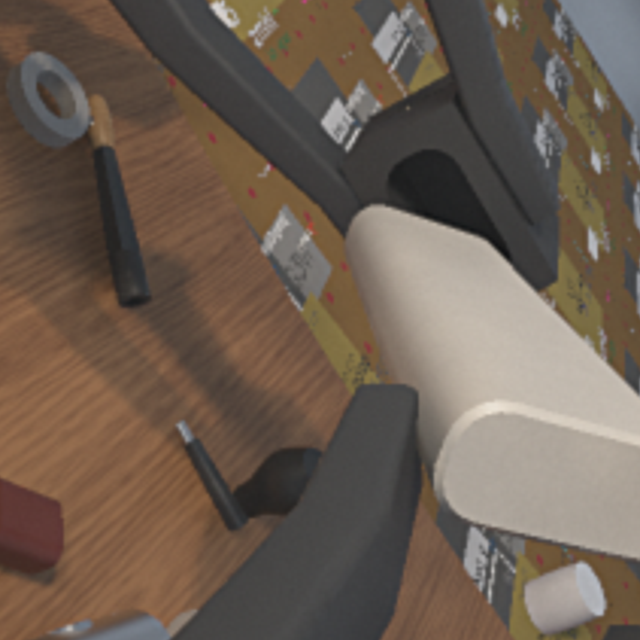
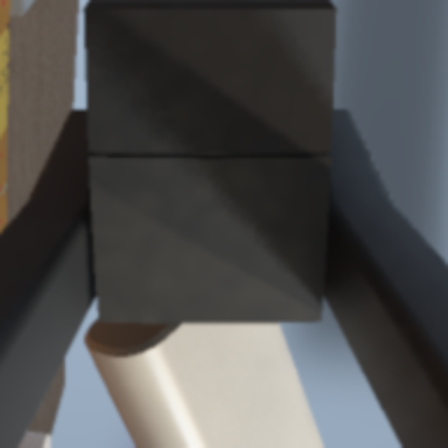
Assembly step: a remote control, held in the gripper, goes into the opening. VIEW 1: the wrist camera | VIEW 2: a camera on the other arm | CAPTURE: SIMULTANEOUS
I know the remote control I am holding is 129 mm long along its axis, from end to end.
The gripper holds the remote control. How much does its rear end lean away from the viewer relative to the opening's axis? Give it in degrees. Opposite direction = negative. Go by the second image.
0

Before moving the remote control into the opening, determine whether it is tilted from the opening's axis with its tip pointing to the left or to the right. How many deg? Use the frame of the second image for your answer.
17 degrees left

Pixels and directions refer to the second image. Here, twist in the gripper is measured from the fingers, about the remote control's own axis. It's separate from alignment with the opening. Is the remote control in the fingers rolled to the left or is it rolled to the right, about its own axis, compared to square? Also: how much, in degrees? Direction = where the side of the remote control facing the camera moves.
20 degrees right

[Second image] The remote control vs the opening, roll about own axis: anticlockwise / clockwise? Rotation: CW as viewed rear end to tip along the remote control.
anticlockwise

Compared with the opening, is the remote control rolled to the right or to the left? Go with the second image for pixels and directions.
left

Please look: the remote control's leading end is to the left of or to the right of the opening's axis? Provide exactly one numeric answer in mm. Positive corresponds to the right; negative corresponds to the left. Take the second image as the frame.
-6.7

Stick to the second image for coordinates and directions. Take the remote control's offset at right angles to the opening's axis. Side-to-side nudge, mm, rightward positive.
6.7 mm
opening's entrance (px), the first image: (449, 223)
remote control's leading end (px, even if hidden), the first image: (420, 255)
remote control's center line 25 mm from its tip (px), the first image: (438, 281)
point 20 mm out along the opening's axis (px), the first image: (440, 254)
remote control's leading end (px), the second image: (169, 289)
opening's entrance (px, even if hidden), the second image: (209, 240)
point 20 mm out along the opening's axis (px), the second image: (209, 338)
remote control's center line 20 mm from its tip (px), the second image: (205, 375)
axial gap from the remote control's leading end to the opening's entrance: 10.2 mm
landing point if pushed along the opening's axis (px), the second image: (168, 237)
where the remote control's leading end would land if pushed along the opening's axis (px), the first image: (425, 239)

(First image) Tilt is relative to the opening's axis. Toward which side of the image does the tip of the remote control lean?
Left

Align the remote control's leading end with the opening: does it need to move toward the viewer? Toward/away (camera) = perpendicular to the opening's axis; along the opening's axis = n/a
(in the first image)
yes

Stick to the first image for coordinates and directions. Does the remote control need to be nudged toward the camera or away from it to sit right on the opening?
Toward it
